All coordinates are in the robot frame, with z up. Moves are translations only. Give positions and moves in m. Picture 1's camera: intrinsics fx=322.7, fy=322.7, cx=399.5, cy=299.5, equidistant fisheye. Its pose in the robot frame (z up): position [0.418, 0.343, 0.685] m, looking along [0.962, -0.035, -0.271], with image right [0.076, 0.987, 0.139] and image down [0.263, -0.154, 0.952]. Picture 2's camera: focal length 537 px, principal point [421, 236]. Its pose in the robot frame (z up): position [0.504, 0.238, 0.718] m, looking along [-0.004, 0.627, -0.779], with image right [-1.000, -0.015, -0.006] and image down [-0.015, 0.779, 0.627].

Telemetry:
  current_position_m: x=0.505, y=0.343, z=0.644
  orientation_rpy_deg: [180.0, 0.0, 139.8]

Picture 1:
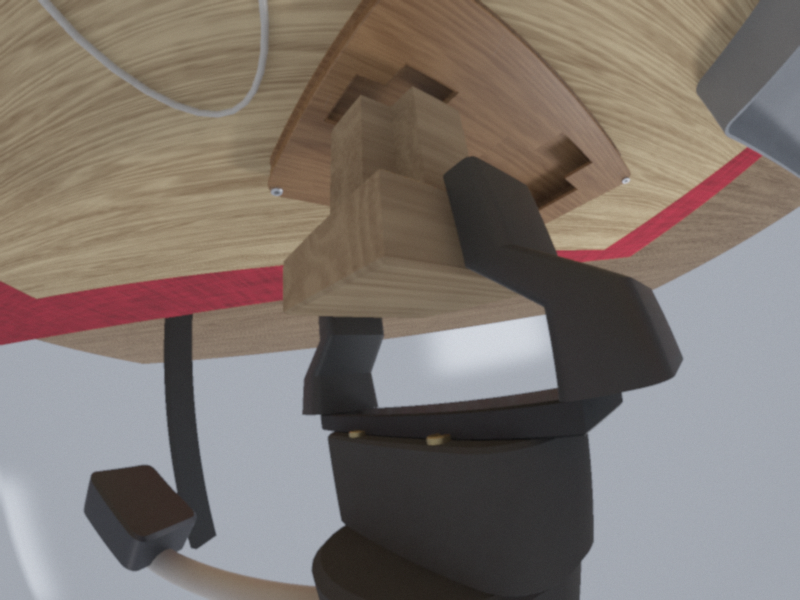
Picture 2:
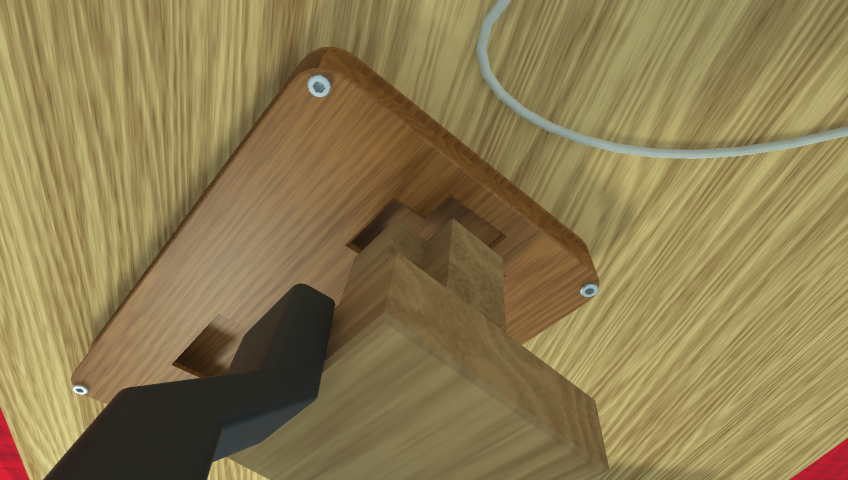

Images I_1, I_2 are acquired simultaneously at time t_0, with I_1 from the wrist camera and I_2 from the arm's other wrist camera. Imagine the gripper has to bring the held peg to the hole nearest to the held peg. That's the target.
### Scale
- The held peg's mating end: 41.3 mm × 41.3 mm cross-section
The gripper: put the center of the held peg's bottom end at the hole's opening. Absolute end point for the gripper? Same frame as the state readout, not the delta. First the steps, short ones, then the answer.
Now at x=0.505, y=0.343, z=0.644
Move by x=0.001, y=0.000, z=-0.008
x: 0.505 + 0.001 = 0.506
y: 0.343 + 0.000 = 0.343
z: 0.644 - 0.008 = 0.636
Answer: x=0.506, y=0.343, z=0.636
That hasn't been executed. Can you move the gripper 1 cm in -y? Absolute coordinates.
x=0.505, y=0.333, z=0.644
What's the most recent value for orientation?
[180.0, 0.0, 139.8]
